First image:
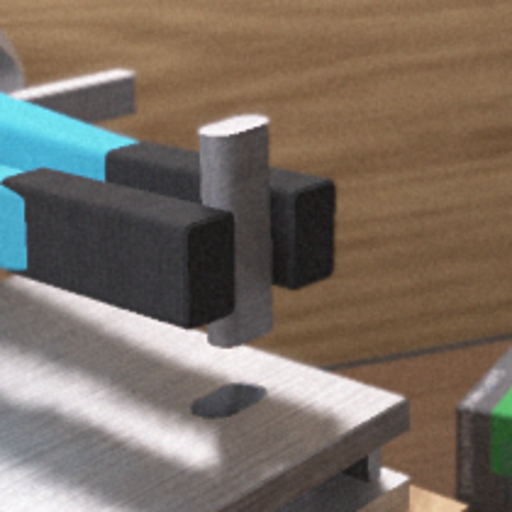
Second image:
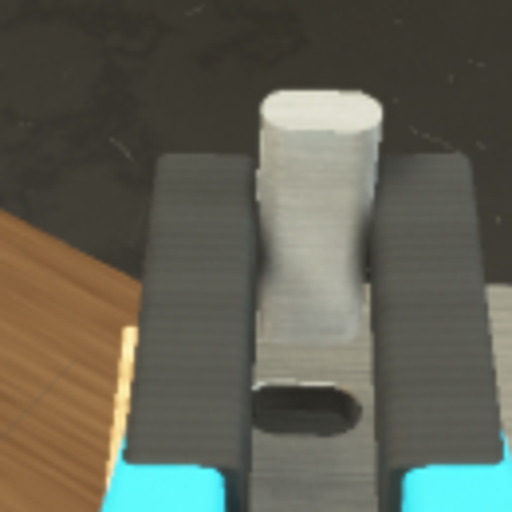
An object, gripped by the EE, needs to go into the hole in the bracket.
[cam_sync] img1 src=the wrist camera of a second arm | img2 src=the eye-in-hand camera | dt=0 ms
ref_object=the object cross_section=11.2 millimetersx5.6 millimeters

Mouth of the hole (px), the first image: (228, 399)
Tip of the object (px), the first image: (240, 334)
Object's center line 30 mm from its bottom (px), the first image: (234, 130)
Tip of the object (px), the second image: (308, 324)
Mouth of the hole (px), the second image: (301, 408)
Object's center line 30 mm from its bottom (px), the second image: (321, 116)
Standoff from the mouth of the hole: 11.2 mm
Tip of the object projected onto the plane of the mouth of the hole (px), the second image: (302, 387)
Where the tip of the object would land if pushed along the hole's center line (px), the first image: (243, 405)
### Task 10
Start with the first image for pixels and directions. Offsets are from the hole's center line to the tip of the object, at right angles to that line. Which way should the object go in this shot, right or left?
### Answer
It should go left.
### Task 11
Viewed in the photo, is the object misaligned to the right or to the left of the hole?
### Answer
Right
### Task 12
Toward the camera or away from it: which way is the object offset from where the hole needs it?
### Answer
Toward
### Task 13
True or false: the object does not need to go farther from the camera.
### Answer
False
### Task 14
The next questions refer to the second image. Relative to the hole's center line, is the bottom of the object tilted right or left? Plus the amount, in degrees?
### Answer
Right, 1°
